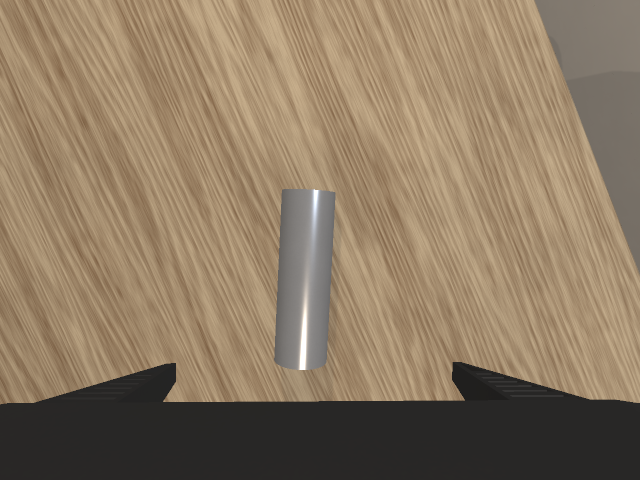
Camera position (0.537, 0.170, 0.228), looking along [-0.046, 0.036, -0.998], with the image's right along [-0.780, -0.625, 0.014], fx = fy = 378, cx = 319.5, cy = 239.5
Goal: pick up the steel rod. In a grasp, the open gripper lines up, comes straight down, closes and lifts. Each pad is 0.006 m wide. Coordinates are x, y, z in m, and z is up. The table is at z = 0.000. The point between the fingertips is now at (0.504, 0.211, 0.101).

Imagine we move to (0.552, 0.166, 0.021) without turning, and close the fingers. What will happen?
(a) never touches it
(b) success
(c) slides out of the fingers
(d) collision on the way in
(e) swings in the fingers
c
